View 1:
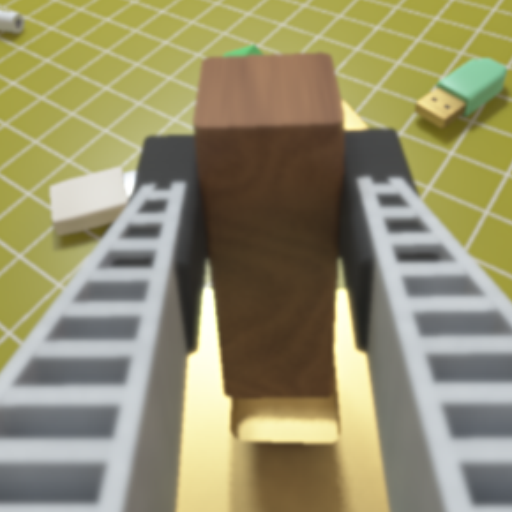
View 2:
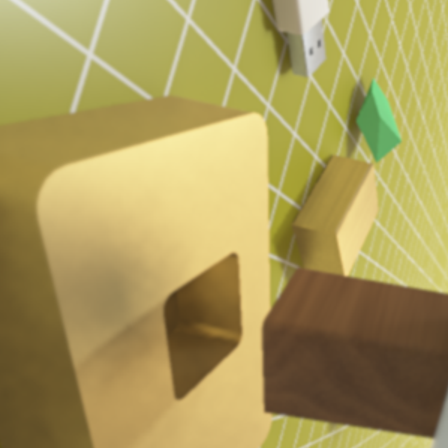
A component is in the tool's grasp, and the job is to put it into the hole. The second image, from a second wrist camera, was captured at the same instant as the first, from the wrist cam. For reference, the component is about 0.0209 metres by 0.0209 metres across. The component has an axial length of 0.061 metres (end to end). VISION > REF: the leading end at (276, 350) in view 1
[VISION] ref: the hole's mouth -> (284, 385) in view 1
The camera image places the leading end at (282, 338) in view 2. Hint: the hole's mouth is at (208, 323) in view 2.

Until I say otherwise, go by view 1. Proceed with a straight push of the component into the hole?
Not yet. Tilt the component's back end 9° toward the viewer, pivoting on its leading end. Twist it 2° clockwise, as seen from its back end. Shift the component 1.1 mm to the right. Then guide it straight in.
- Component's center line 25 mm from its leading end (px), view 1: (273, 259)
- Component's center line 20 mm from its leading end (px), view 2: (387, 355)
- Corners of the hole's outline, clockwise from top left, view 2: (161, 299), (238, 247), (243, 341), (175, 406)
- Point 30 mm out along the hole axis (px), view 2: (357, 361)
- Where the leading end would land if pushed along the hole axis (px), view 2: (207, 319)
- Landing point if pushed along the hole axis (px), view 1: (279, 385)
